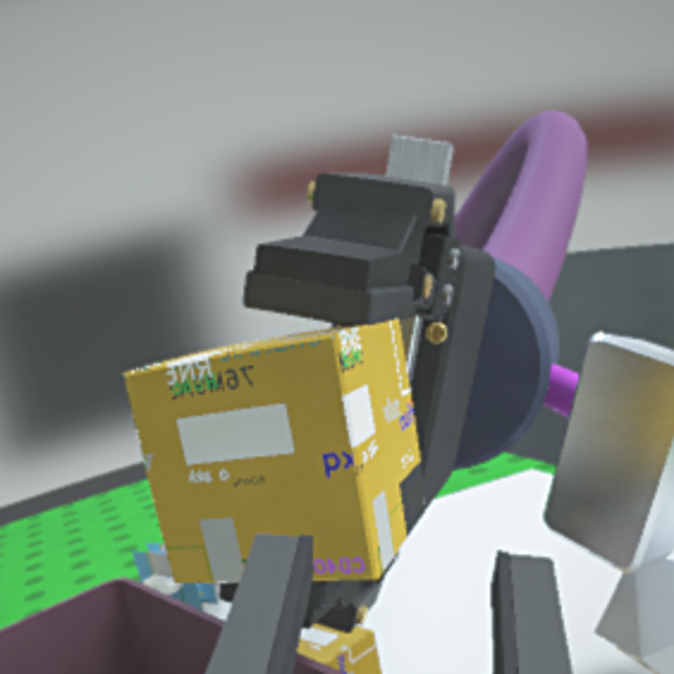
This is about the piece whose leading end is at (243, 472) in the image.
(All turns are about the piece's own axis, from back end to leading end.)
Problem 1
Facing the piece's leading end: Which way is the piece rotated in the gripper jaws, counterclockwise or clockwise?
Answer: Counterclockwise
